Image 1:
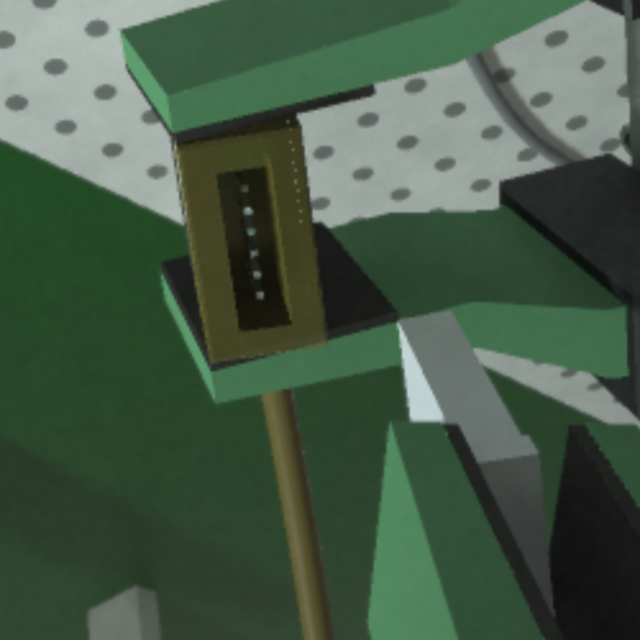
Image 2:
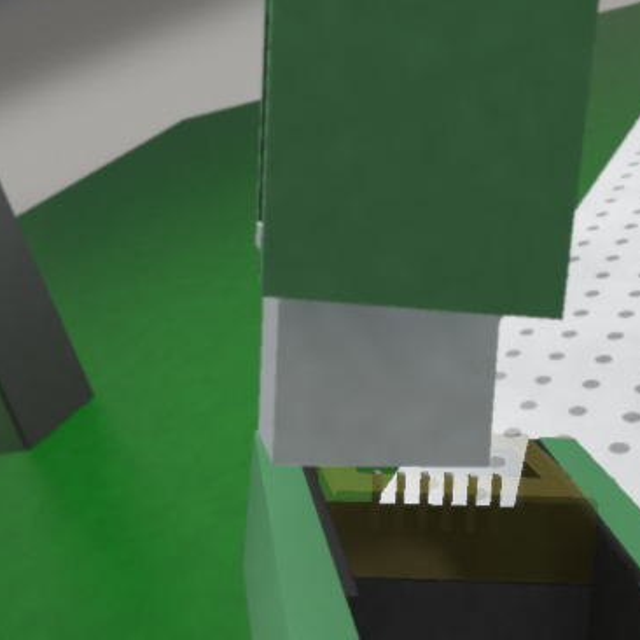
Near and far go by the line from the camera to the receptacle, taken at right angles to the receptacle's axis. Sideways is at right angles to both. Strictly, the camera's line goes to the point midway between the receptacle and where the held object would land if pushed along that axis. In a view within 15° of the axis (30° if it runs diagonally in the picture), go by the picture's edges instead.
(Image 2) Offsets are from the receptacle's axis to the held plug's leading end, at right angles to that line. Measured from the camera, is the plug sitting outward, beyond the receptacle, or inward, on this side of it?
Inward

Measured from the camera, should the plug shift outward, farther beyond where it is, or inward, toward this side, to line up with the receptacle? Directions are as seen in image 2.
Outward

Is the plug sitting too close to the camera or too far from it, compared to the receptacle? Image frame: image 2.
Too close

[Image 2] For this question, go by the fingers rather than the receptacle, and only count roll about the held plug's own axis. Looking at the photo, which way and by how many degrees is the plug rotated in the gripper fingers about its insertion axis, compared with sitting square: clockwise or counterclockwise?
counterclockwise, 12°

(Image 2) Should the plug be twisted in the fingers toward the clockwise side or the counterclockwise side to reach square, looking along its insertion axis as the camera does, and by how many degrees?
the clockwise side, 12 degrees

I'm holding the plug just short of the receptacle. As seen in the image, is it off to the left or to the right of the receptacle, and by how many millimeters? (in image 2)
To the left, 6.0 mm
